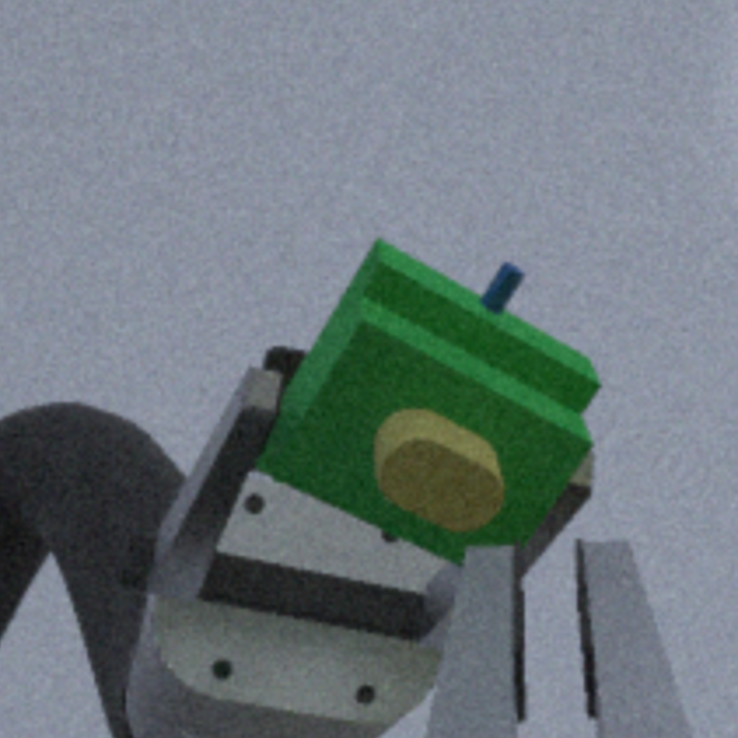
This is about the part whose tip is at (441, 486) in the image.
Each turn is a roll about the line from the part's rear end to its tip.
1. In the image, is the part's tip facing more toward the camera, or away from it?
toward
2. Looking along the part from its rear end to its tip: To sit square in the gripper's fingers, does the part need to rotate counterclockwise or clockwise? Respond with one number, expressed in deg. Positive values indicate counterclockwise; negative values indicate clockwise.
-14
